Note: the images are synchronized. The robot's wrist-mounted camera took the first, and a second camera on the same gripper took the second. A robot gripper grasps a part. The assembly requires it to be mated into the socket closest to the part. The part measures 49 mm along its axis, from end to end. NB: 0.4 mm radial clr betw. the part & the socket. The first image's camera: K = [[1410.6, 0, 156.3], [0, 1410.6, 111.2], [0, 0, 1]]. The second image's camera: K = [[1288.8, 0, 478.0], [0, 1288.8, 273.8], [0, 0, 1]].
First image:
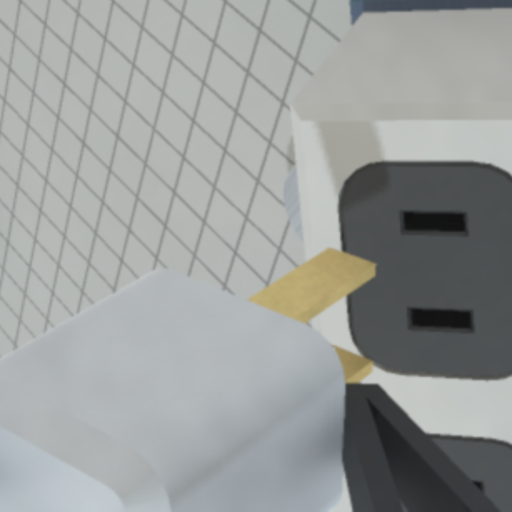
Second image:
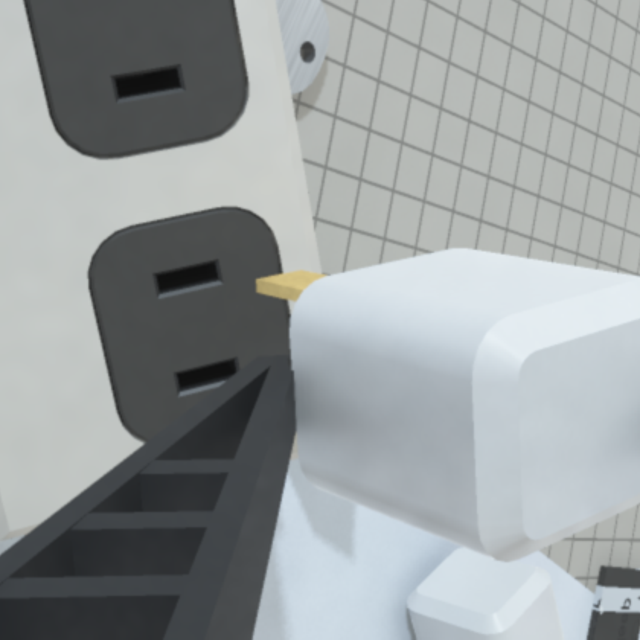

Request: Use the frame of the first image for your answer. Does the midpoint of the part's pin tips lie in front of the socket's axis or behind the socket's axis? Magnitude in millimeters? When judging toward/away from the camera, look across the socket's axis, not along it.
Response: Behind, 3.6 mm
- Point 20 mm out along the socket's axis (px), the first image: (405, 352)
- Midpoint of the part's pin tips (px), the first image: (352, 308)
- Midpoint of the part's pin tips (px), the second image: (281, 333)
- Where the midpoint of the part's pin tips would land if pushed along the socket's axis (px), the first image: (371, 271)
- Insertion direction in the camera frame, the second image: [-0.37, -0.23, 0.90]
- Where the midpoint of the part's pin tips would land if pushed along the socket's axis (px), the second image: (262, 311)
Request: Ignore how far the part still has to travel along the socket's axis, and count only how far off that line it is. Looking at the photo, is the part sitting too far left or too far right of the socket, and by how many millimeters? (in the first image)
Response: Too far left, 7.2 mm
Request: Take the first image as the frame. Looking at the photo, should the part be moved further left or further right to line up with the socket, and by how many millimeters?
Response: Further right, 7.2 mm
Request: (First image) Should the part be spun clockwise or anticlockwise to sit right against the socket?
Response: anticlockwise
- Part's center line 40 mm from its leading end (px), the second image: (529, 401)
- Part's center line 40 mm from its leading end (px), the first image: (113, 475)
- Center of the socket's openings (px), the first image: (437, 272)
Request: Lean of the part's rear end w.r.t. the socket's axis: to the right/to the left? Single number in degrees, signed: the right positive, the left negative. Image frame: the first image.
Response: -20.0
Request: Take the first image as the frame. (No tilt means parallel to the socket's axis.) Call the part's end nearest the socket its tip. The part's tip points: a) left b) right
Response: b
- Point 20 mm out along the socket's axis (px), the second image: (231, 378)
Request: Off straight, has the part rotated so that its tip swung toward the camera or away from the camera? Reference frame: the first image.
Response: Toward the camera
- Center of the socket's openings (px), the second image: (198, 328)
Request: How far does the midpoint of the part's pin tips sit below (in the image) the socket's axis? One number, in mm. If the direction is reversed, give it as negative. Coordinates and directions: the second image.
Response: -1.3
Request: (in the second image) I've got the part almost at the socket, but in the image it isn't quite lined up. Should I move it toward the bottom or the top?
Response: bottom
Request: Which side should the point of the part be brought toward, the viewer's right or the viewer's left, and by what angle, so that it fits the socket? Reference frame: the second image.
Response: The viewer's right, 22.1°
